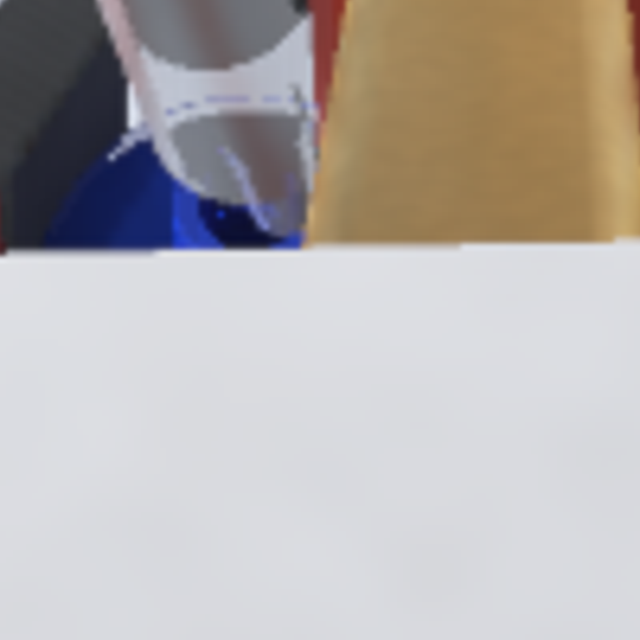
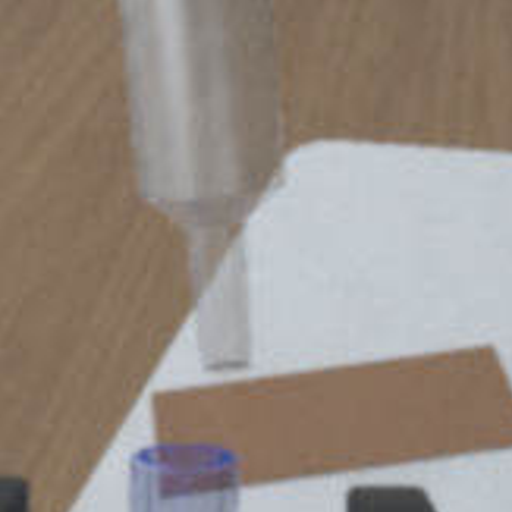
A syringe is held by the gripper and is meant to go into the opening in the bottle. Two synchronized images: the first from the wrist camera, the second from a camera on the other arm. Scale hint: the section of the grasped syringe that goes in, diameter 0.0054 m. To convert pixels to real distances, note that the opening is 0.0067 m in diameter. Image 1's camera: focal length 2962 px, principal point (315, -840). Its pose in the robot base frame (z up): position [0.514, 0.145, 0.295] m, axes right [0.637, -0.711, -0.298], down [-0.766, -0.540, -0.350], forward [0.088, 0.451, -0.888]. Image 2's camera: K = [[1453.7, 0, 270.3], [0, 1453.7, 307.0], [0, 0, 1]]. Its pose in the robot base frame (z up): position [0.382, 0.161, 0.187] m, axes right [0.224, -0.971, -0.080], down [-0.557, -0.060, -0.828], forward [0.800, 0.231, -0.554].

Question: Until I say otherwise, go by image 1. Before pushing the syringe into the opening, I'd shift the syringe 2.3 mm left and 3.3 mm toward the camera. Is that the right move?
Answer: Not yet. That move goes the wrong way. Tilt the syringe's rear end 7° right, pivoting on its leading end. Move the syringe 2.3 mm left and 3.3 mm away from the camera. Then guide it straight in.
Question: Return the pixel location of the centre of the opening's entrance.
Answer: (249, 200)
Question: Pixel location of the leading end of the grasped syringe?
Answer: (285, 200)
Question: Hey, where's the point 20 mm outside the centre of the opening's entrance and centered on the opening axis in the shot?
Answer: (248, 69)
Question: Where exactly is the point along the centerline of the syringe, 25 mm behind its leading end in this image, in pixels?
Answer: (232, 29)
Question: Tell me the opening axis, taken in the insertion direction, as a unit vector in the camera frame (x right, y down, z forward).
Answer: [-0.01, 0.65, 0.76]
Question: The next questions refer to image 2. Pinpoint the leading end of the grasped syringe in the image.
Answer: (227, 368)
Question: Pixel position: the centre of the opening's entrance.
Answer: (184, 455)
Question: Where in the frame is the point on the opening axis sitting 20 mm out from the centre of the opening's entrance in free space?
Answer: (189, 233)
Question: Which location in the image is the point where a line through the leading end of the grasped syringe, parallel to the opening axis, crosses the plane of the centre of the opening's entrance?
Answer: (225, 461)
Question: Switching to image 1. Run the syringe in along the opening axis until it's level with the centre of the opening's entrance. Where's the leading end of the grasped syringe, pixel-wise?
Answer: (284, 251)
